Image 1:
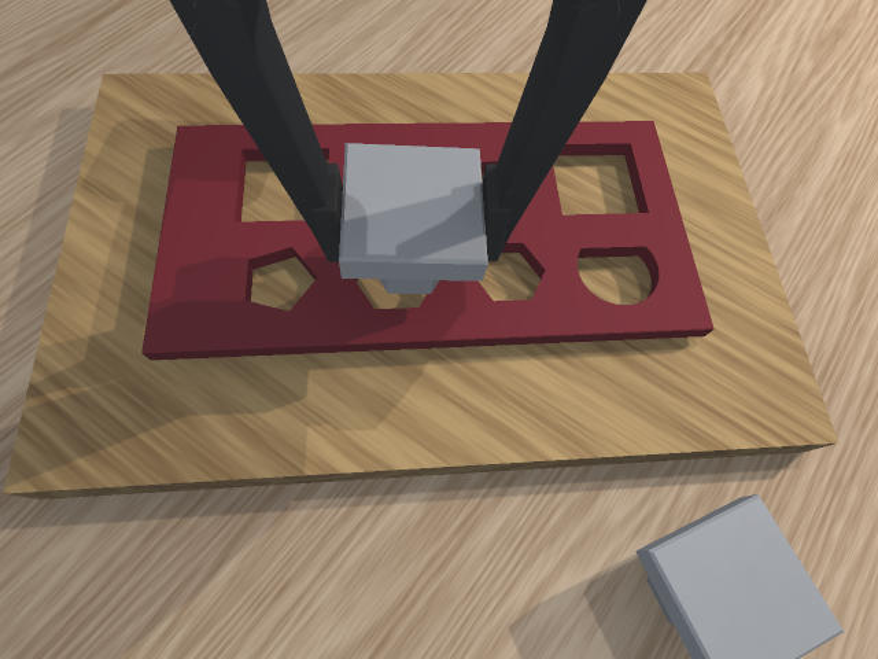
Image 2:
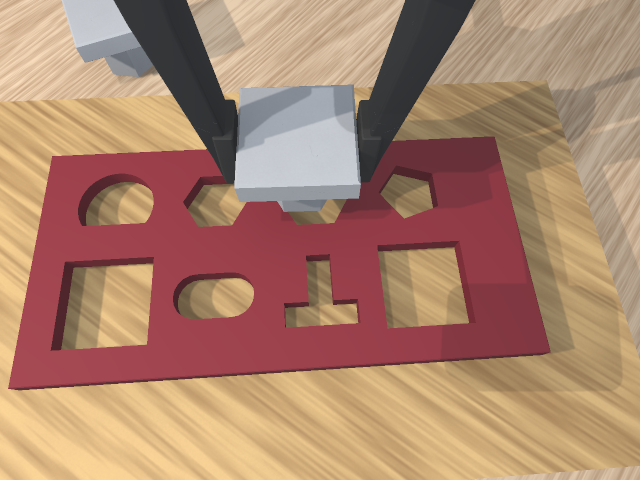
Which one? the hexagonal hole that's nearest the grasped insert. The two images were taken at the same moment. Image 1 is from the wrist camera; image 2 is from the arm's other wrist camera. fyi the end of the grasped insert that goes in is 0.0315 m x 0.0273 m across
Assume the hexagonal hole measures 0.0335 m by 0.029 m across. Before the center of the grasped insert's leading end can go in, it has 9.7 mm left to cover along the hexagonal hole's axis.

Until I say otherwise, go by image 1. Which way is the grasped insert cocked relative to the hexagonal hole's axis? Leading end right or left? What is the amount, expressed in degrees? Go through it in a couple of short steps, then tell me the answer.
Leading end at [409, 262]
30 mm back along its center line: [412, 215]
If it were straight, that would be at [409, 215]
The difference has a component of 3.2 px right
At about 3.08 px/mm, that's 3.2 / 3.08 = 1.0 mm
Its upper end leans asin(1.0 / 30) = 2° that way, so its leading end points left
Answer: 2° left
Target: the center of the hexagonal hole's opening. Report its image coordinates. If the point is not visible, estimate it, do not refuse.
[395, 274]
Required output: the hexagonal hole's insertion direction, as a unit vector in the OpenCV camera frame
[-0.06, 0.39, 0.92]
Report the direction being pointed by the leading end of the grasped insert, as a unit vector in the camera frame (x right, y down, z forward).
[-0.09, 0.39, 0.91]
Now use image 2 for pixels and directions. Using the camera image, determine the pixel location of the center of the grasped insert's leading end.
[302, 184]
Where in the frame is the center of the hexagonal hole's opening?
[313, 195]
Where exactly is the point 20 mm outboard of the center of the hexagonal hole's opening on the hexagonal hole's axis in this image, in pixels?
[314, 172]
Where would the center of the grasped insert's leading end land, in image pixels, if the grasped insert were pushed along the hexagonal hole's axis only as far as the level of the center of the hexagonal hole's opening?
[302, 195]
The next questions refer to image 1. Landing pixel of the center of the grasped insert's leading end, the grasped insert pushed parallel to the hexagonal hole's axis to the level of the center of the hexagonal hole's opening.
[408, 275]
